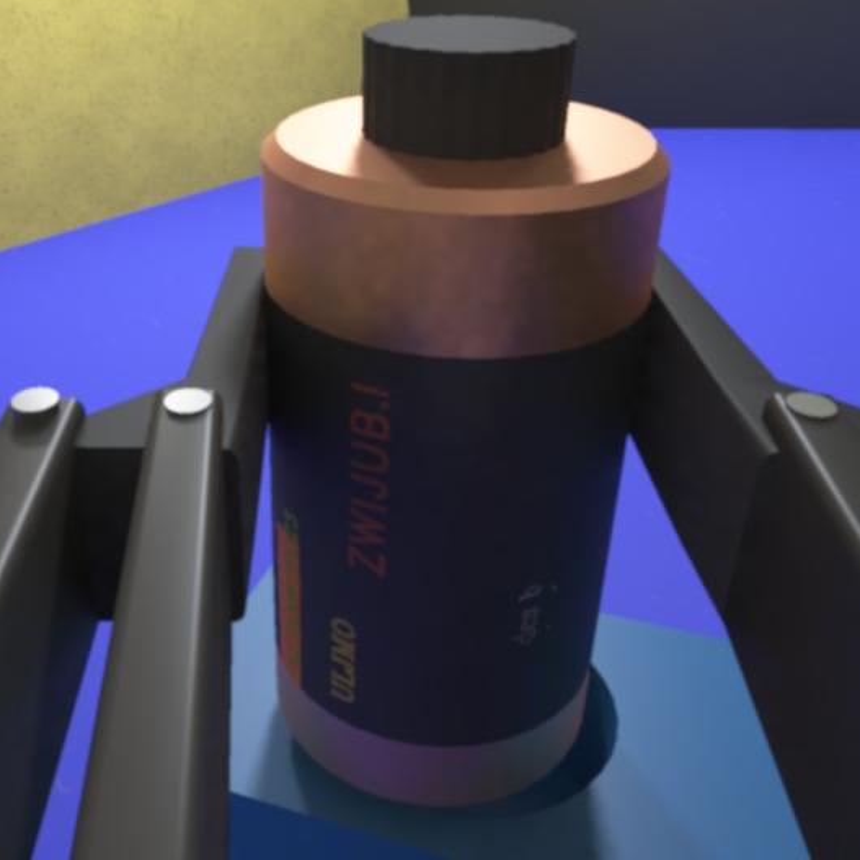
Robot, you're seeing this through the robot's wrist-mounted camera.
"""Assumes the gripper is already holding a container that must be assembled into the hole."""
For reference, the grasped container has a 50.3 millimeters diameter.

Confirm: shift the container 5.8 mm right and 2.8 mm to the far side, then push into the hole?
No. Tilt the container's tail end 4° to the far side, pivoting on its leading end. Then make that move, and slide it straight in.
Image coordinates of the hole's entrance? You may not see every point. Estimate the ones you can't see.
x=461, y=696
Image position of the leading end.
x=426, y=687
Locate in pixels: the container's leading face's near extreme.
x=417, y=802
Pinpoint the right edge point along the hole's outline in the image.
x=617, y=713
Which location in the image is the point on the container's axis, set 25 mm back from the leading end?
x=434, y=568
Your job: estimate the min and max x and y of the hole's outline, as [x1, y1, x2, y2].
[309, 603, 618, 819]
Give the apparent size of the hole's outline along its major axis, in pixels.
310
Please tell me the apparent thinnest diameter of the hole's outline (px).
212
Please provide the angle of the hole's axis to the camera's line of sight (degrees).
49
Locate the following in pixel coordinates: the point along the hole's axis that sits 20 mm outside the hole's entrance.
x=468, y=600
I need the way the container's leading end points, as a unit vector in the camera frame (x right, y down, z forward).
[0.01, 0.88, 0.47]
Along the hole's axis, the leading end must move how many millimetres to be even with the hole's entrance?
3.6 mm
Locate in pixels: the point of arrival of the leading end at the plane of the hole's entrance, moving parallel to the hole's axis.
x=425, y=704
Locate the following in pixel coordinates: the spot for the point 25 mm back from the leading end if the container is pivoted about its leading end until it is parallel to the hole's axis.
x=433, y=562
